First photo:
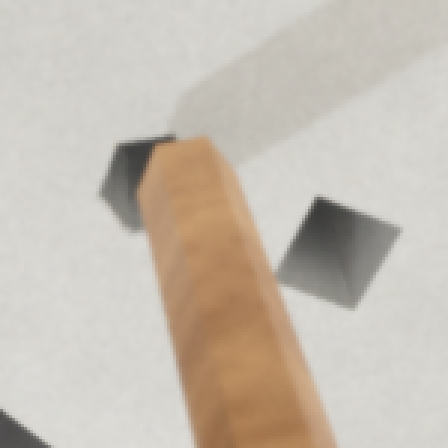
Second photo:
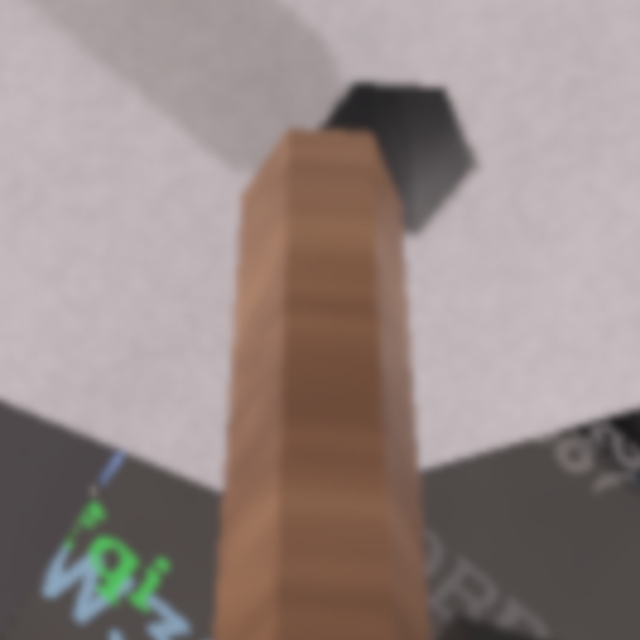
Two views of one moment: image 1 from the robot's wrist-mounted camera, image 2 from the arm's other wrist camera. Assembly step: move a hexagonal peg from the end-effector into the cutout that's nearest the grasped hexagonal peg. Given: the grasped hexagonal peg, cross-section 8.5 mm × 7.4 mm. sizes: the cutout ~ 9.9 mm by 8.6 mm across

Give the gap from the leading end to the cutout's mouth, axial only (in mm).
6.7
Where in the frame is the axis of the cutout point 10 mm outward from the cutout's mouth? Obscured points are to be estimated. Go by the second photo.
(404, 251)
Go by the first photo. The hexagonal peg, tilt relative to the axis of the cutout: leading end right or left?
left
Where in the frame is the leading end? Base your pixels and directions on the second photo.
(321, 197)
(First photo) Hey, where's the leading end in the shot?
(186, 182)
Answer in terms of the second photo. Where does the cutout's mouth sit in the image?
(388, 162)
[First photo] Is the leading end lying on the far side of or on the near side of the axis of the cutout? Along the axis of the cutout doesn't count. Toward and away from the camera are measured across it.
near side
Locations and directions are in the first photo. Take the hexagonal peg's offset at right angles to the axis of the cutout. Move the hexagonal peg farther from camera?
Yes
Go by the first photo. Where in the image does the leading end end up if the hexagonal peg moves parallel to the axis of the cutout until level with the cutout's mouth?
(182, 147)
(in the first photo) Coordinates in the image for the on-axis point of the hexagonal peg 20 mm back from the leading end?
(220, 294)
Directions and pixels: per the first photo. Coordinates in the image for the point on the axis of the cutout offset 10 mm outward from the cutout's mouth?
(156, 241)
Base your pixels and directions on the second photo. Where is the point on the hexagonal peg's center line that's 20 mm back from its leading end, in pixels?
(321, 386)
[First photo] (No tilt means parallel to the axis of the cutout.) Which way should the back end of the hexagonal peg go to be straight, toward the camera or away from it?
Away from the camera, by 2°.
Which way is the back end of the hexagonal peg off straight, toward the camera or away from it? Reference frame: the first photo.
Toward the camera, by 2°.
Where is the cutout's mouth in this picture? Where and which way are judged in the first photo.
(151, 187)
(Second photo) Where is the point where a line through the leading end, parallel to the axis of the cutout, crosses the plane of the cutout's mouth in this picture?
(313, 139)
